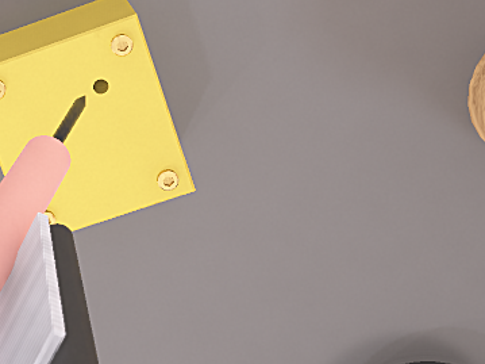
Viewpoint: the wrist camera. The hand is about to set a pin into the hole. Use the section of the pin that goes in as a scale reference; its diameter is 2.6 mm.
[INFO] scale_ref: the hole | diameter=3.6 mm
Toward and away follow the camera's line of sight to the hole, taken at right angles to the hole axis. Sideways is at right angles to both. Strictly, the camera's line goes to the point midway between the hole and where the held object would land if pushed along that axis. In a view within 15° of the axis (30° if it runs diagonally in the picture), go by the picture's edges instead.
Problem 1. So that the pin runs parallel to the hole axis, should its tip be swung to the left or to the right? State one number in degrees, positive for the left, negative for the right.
22
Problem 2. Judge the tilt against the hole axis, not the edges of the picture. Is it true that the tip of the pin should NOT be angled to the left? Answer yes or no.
no
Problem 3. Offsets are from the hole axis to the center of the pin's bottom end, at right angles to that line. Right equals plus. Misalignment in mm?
-4.1 mm
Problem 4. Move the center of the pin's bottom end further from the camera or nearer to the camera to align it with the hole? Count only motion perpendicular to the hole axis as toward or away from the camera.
Further
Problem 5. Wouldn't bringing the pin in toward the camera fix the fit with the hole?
No
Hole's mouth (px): (100, 86)
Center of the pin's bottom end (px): (84, 96)
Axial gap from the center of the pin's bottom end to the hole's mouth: 11.8 mm
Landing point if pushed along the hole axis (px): (79, 80)
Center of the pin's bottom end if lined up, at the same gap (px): (107, 103)
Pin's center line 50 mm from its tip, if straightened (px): (116, 190)
